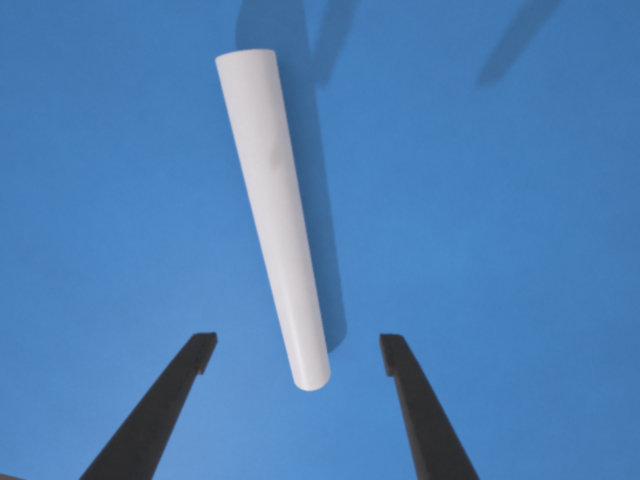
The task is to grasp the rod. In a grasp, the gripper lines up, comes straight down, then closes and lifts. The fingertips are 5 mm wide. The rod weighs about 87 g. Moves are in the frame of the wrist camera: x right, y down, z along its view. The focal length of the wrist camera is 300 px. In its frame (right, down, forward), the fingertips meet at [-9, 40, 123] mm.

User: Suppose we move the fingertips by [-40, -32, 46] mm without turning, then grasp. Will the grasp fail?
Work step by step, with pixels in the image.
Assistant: Open fingertips: [174, 253] and [291, 254]
Their height above the table: 13 mm
Way in: a finger hits the rod at [289, 268].
Answer: Yes.

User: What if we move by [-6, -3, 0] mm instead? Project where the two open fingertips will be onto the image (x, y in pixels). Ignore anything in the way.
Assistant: [201, 329] and [363, 330]

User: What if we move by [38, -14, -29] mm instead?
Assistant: [306, 321] and [519, 323]
